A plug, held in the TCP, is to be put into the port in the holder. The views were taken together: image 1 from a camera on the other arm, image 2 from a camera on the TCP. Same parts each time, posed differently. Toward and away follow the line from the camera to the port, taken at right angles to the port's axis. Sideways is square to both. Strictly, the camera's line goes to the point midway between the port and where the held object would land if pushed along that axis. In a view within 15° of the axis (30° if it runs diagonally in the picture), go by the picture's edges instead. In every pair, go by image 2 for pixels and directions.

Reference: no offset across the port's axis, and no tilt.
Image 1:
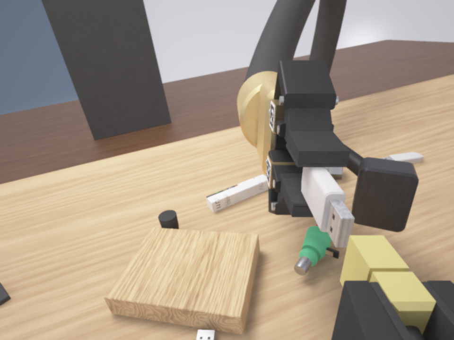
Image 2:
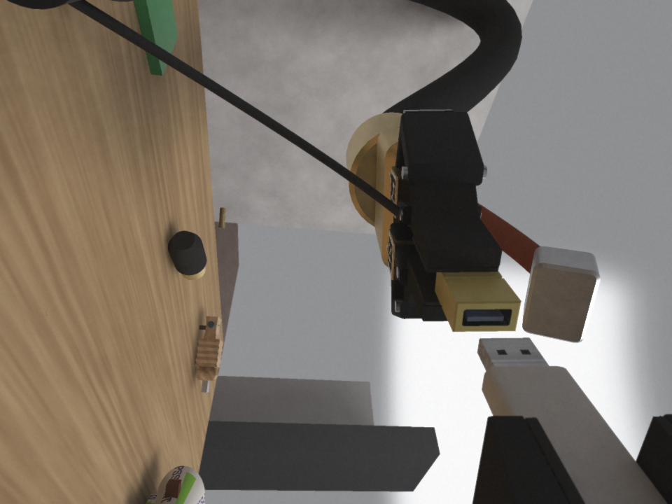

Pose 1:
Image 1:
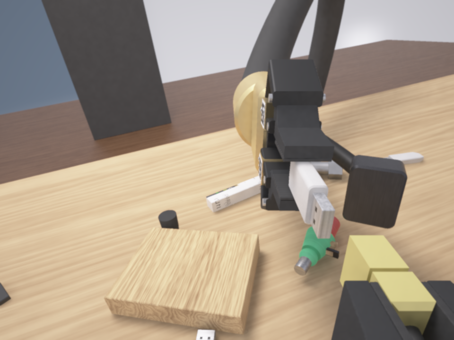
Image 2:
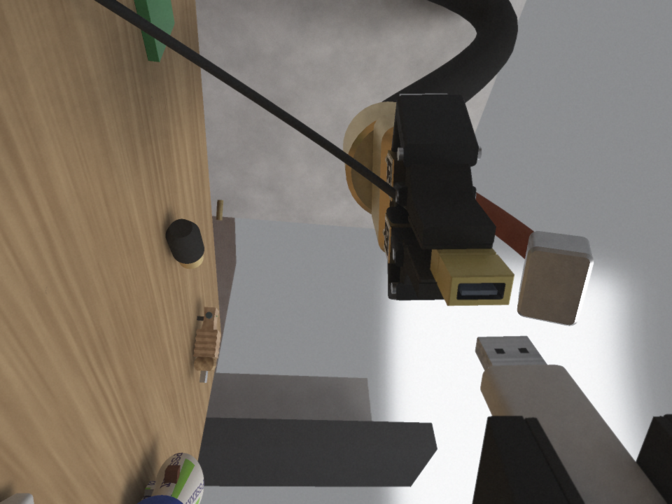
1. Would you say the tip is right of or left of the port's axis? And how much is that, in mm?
left, 2.5 mm
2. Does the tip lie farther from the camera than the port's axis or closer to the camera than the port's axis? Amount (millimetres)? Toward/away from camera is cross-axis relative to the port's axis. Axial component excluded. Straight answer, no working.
farther, 4.0 mm
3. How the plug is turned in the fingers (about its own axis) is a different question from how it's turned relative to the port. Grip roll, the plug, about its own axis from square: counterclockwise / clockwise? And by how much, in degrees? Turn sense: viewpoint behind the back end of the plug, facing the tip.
0 degrees
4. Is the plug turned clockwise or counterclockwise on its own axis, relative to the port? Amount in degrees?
0 degrees
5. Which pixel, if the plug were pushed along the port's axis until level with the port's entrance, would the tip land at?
[479, 306]
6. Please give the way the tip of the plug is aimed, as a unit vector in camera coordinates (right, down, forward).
[-0.02, -0.42, 0.91]

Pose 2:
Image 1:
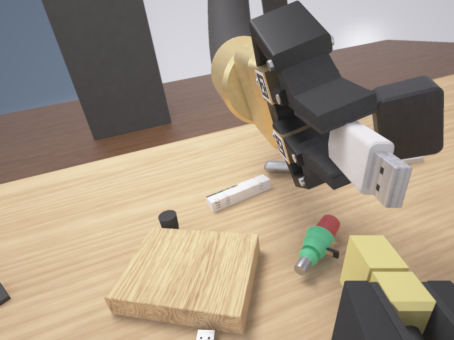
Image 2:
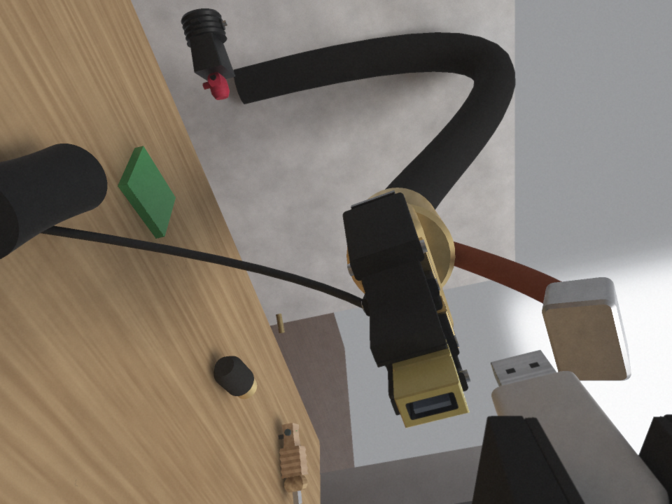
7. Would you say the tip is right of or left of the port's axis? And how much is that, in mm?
right, 23.1 mm
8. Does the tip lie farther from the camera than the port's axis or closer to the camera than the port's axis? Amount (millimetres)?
closer, 5.3 mm
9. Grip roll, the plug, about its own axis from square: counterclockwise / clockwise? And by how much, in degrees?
counterclockwise, 19 degrees
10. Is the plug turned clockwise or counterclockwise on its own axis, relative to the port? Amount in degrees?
0 degrees
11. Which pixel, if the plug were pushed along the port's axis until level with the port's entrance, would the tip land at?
[517, 363]
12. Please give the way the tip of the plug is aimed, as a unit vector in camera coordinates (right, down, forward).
[0.11, -0.27, 0.96]

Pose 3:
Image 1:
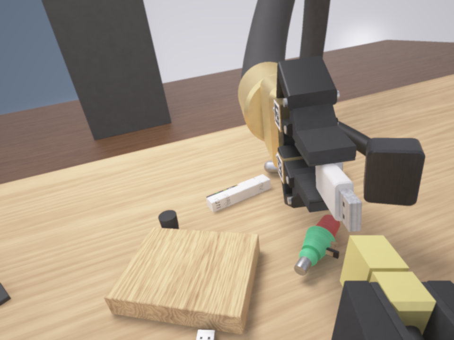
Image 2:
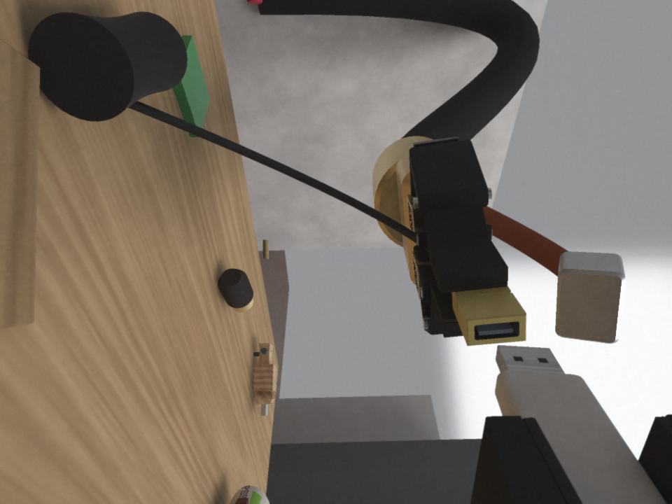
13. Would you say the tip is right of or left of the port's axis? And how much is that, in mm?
right, 2.8 mm
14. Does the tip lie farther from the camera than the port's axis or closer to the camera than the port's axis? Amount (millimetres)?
closer, 6.5 mm
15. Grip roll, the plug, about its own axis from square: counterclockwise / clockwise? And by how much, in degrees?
0 degrees
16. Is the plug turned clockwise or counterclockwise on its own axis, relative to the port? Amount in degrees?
clockwise, 8 degrees
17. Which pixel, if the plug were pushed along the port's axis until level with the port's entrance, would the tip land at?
[496, 309]
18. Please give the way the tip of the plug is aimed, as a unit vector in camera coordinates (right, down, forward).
[0.13, -0.35, 0.93]
